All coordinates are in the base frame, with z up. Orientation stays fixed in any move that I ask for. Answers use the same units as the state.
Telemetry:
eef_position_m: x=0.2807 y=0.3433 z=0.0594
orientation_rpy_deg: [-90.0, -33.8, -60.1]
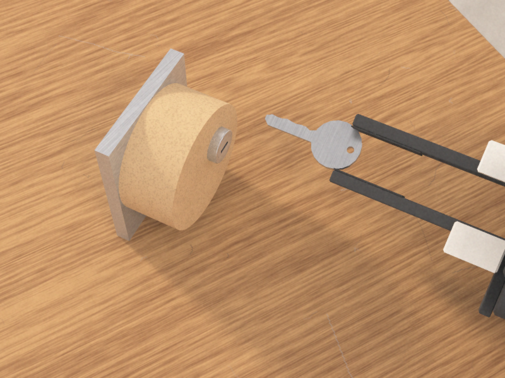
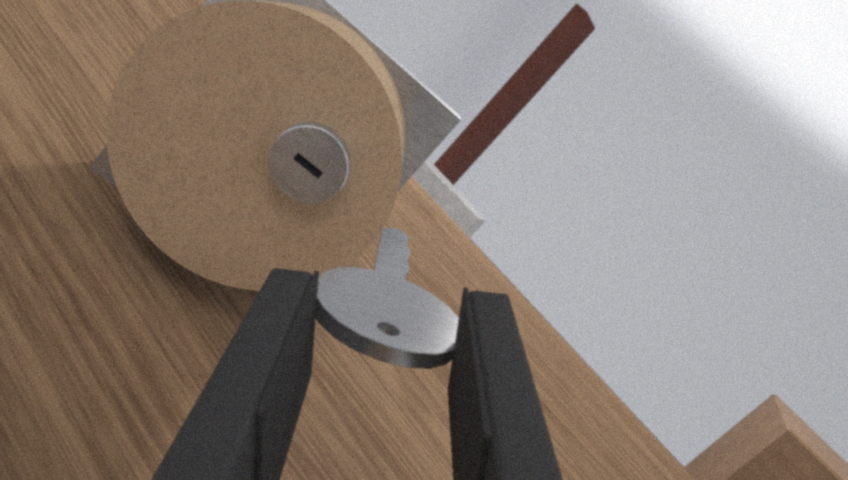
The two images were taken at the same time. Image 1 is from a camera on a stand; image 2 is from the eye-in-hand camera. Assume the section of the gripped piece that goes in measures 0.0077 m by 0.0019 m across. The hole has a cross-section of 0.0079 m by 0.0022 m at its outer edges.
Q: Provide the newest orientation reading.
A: [-90.0, -33.8, -60.1]
